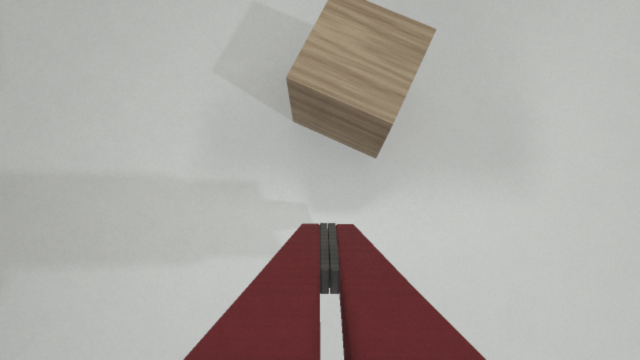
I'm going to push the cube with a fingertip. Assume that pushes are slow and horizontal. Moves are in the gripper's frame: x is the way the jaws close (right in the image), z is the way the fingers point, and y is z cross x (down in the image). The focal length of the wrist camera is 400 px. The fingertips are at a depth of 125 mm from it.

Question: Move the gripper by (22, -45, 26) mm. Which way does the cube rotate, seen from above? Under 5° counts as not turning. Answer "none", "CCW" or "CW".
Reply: CCW
